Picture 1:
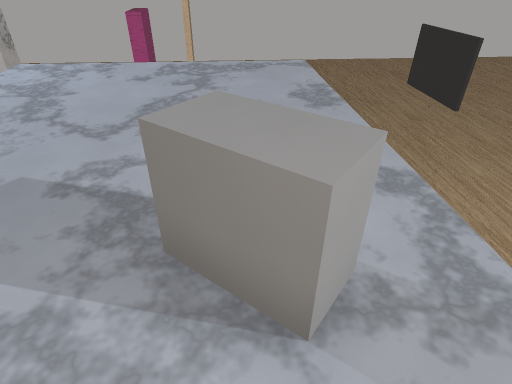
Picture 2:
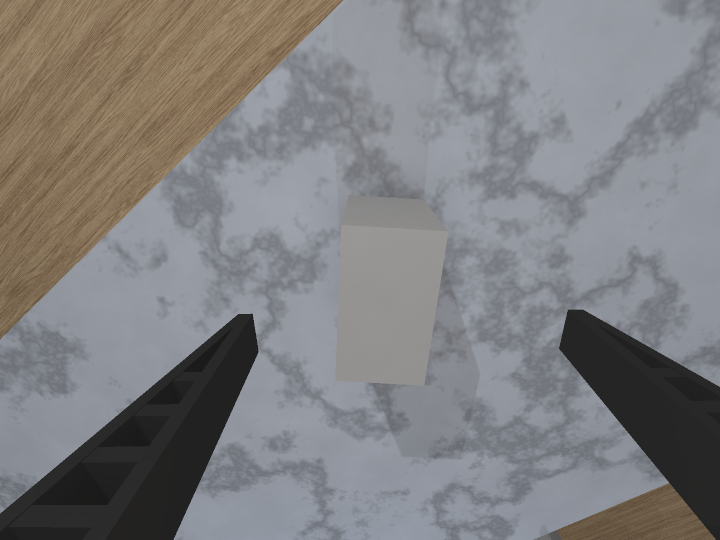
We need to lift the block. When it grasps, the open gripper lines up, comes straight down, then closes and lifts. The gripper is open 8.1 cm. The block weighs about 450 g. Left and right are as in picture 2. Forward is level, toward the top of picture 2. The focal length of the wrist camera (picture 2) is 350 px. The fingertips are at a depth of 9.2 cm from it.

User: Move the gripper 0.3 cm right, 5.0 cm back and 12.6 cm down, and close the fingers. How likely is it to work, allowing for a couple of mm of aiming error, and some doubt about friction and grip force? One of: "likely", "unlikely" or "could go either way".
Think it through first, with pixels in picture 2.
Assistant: Open fingertips: (325, 292) and (450, 291)
Their height above the table: 6.0 cm
Way in: clear.
The fingers overlap it by 2.8 cm from their tips.
Width at the pads: 5.7 cm
Once gripped, the pads press on it about 5° from head-on.
Weight: about 450 g
Center of mass: (383, 282), 0.2 cm horizontally from the middle of where it's gripped
The pads can hold that.
Answer: likely
